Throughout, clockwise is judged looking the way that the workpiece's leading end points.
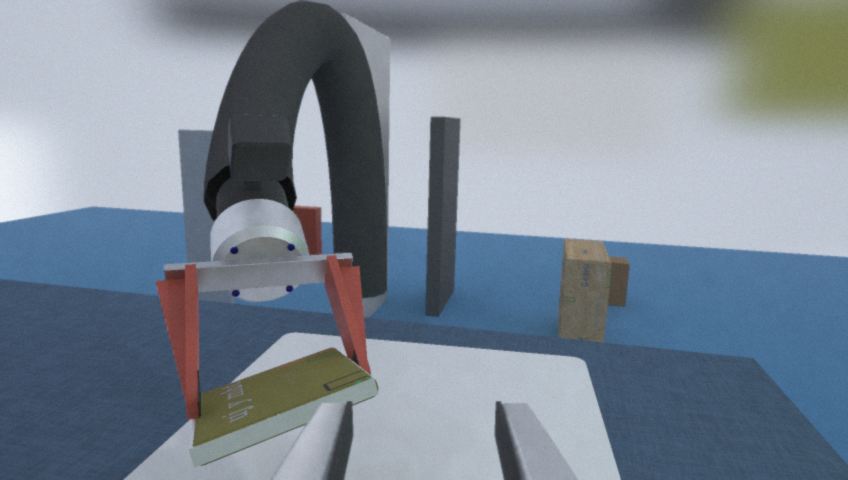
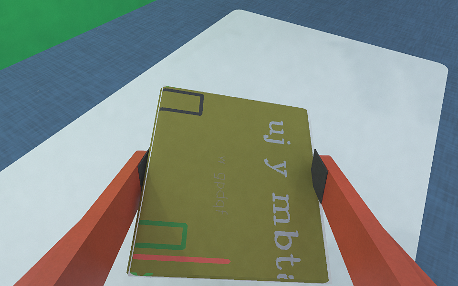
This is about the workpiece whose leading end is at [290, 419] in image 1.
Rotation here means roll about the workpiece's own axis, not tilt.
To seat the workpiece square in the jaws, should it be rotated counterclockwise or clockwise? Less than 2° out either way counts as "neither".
Counterclockwise
